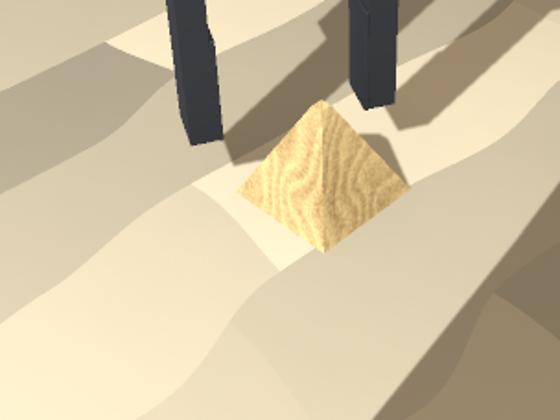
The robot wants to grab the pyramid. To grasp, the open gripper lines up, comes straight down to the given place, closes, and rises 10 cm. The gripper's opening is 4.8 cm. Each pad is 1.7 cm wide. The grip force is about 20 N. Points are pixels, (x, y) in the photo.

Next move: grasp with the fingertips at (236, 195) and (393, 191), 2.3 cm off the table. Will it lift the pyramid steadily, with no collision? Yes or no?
No
